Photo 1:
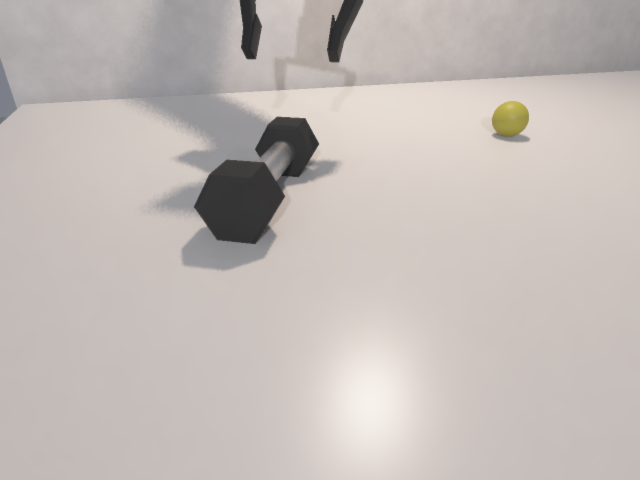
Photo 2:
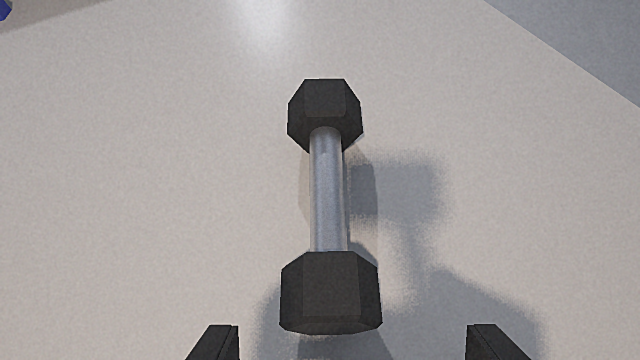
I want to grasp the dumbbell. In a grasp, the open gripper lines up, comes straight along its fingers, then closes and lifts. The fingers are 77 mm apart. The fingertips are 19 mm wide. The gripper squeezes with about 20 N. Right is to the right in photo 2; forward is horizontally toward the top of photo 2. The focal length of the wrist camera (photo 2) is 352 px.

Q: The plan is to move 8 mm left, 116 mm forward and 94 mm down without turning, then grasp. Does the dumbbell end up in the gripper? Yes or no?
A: Yes

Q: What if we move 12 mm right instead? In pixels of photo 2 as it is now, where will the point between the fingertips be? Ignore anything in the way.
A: (385, 350)

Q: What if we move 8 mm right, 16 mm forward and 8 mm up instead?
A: (374, 296)

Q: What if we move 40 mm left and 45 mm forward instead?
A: (248, 228)

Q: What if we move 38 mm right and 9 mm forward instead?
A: (456, 322)
